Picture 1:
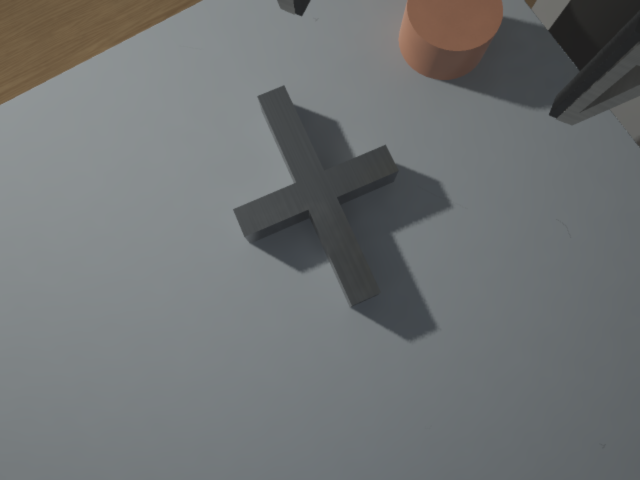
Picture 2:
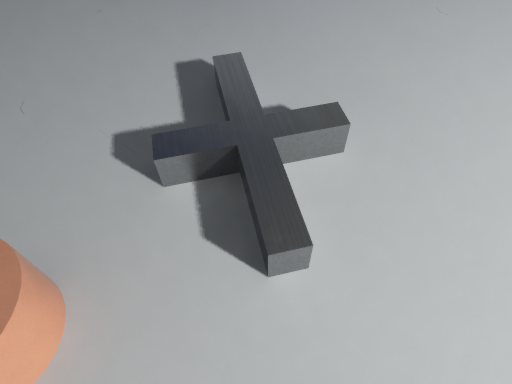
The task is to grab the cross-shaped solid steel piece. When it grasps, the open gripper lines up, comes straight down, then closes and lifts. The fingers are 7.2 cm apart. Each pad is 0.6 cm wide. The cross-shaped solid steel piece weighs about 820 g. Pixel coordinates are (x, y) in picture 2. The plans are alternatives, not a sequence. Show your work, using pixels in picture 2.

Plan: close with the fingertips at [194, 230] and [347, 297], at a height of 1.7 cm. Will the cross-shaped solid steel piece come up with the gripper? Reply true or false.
Way in: clear.
The fingers overlap it by 0.5 cm from their tips.
They meet a corner or a slope.
That's too steep for friction to hold.
Answer: false

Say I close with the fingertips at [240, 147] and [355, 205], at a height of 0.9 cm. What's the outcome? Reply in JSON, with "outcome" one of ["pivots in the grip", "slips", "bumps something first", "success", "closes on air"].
Way in: a finger hits the cross-shaped solid steel piece at [235, 132].
Answer: {"outcome": "bumps something first"}
